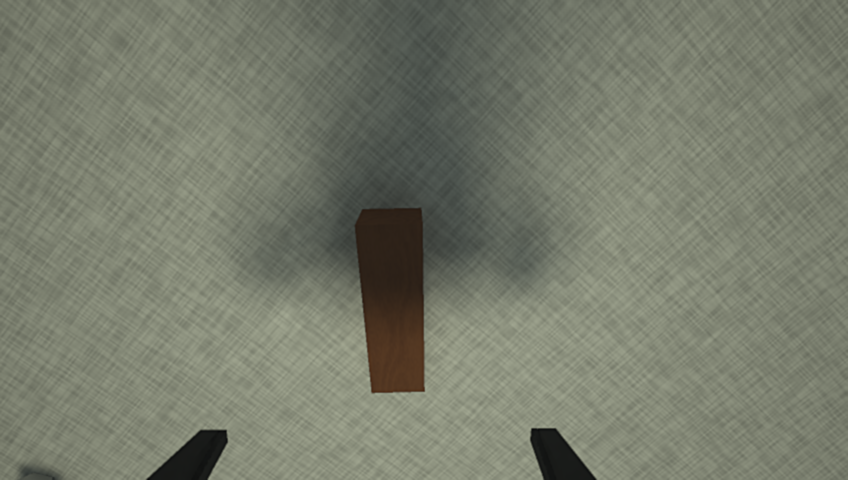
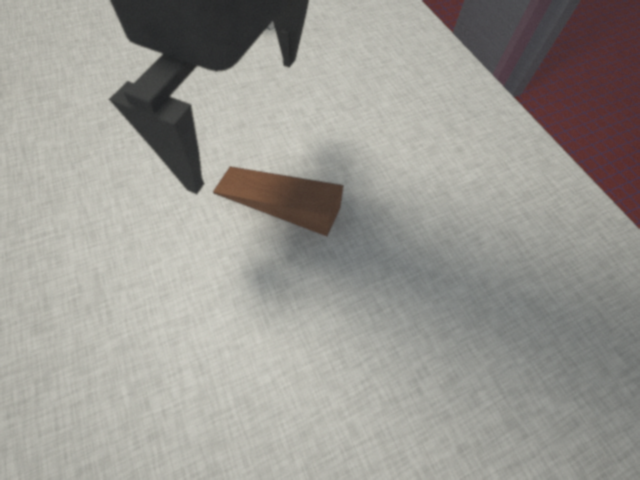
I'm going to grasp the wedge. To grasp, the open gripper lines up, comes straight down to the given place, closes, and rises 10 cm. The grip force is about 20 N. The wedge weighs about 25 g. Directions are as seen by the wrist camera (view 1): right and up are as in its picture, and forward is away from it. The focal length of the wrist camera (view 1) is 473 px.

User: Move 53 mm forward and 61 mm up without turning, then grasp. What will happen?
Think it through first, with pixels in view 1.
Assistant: Open fingertips: (277, 250) and (503, 251)
Their height above the table: 7 mm
Way in: clear.
The fingers overlap it by 19 mm from their tips.
Width at the pads: 26 mm
Once gripped, the pads press on it head-on.
Weight: about 25 g
Center of mass: (393, 287), 16 mm horizontally from the middle of where it's gripped
The pads can hold that.
Answer: It's held firmly, and lifts cleanly.
